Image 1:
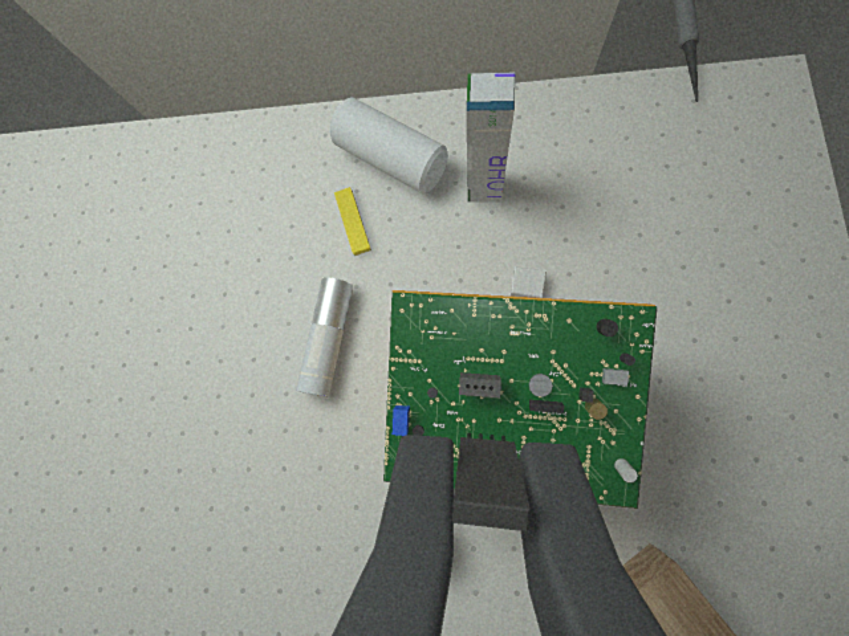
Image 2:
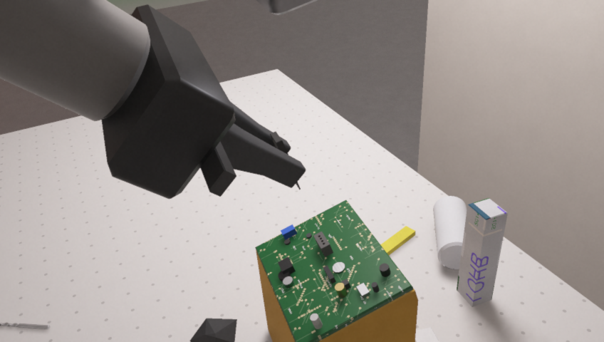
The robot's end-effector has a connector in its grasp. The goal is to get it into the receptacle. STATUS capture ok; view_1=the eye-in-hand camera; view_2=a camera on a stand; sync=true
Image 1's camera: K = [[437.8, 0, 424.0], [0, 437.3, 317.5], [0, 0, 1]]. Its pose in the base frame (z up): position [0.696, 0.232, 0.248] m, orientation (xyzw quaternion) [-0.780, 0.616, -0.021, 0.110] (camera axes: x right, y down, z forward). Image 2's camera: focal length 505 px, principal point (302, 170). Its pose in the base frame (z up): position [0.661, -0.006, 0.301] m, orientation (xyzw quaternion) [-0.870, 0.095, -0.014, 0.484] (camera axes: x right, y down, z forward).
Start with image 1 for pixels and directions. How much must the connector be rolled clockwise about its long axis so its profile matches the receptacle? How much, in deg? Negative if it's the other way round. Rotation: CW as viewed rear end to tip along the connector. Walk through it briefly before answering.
Across its tip, its midline runs from (467, 434) to (505, 437)
Matched to the receptacle, that would run from (467, 434) to (505, 437)
So it's rolled about 0°
=> 0
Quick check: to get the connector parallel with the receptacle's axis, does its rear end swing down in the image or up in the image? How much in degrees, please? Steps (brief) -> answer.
Tip at (486, 436)
30 mm back along its center line: (489, 501)
If it were straight, that would be at (489, 501)
The difference has a component of 0.0 px down in the image
At about 6.13 px/mm, that's 0.0 / 6.13 = 0.0 mm
Its rear end leans asin(0.0 / 30) = 0° that way
=> 0 deg
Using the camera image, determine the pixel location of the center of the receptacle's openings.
(479, 387)
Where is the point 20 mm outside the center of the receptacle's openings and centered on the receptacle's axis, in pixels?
(480, 404)
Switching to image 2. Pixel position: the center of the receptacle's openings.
(321, 239)
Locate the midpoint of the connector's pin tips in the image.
(297, 185)
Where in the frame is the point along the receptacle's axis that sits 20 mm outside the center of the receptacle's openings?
(311, 217)
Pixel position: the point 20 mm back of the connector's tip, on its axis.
(285, 158)
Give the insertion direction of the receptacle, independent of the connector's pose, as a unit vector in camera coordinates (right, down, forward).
[0.32, 0.75, 0.58]
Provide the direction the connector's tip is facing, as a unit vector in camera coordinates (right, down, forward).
[0.32, 0.75, 0.58]
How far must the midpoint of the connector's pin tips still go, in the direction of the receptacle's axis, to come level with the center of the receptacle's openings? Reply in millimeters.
46.1 mm
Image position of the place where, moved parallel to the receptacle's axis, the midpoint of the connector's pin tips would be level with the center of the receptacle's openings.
(322, 241)
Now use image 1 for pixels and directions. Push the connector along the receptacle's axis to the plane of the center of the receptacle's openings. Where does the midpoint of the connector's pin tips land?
(483, 387)
